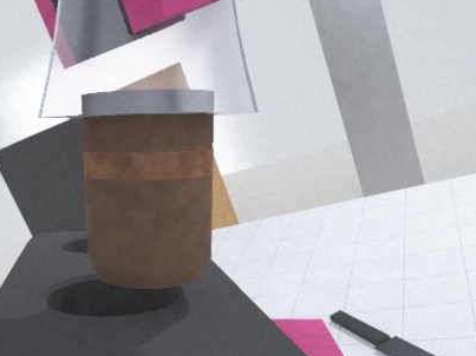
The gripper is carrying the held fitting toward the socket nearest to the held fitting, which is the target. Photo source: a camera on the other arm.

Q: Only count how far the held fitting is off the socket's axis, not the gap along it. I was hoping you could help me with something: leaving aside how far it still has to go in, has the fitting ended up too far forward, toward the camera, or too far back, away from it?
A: forward
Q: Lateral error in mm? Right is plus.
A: 6.1 mm
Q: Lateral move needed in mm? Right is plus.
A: -6.1 mm
